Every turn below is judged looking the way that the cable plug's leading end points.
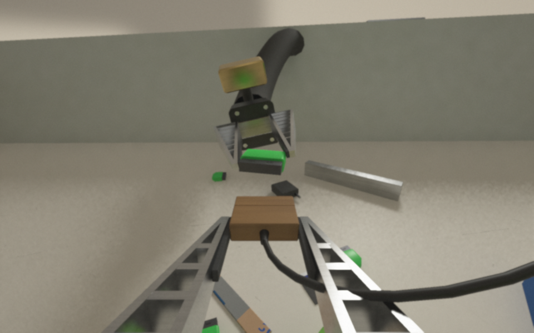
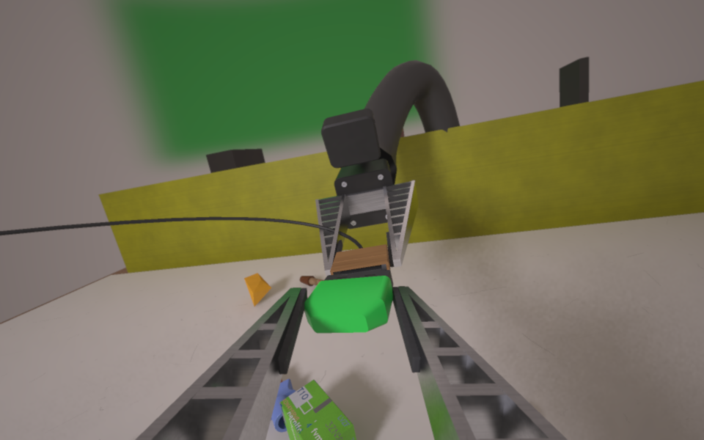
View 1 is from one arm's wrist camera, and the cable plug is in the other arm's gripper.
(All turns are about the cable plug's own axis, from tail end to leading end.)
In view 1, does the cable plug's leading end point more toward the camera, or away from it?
Toward

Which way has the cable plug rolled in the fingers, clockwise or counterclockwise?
Counterclockwise

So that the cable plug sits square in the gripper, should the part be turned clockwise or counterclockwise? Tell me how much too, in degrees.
13.1 deg clockwise
